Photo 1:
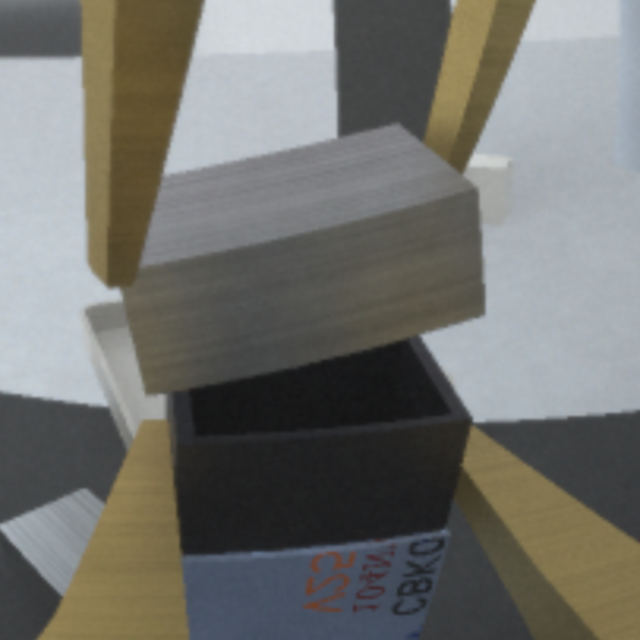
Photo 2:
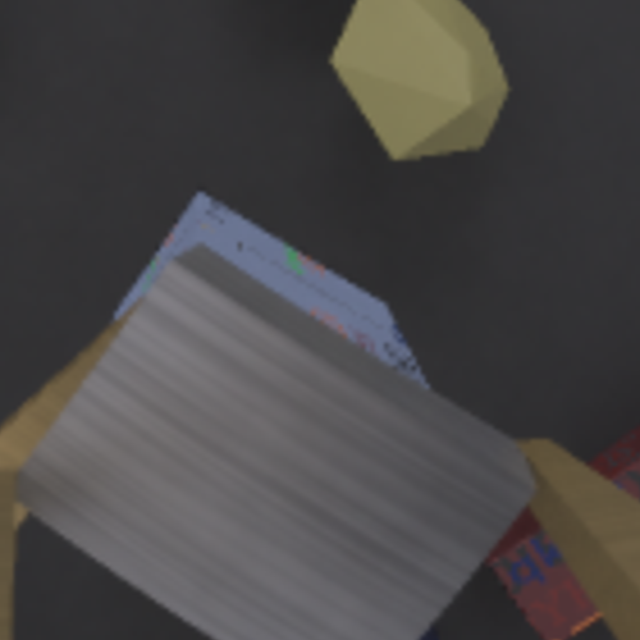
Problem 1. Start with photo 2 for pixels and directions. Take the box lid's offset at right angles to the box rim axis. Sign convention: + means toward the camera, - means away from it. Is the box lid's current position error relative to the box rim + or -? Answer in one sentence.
The error is +.

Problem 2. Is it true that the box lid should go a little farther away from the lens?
Yes

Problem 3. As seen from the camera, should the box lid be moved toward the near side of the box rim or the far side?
far

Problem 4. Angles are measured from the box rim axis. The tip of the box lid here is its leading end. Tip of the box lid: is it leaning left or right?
Right.

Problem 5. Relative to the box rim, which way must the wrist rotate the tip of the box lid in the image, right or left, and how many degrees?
Left, 8 degrees

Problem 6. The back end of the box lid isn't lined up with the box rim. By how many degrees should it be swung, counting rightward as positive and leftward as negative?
+8°

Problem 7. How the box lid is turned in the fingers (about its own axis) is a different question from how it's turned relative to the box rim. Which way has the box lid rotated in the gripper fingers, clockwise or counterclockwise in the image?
Clockwise

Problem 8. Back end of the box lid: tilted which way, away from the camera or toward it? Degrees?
Toward the camera, 8°

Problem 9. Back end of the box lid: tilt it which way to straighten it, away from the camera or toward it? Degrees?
Away from the camera, 8°

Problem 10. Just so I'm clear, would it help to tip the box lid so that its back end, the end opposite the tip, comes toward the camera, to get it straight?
No

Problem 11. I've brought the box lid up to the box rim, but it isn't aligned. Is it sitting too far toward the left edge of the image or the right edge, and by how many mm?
The right edge, 2 mm

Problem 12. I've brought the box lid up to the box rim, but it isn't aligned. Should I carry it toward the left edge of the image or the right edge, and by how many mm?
The left edge, 2 mm
